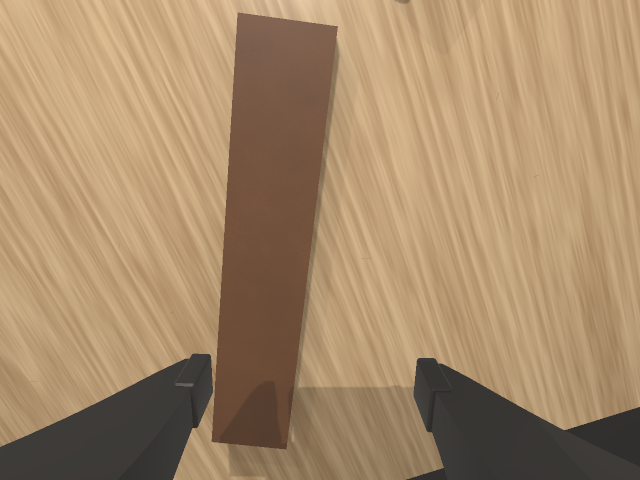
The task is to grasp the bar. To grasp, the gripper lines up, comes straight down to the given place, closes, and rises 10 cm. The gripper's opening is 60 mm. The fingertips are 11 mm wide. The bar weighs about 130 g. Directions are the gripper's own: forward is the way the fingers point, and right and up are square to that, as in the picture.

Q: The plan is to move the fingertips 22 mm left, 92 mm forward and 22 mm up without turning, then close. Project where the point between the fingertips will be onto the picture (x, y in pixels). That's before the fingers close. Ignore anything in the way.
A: (274, 232)

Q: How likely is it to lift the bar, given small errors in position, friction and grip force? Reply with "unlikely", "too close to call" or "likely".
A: likely
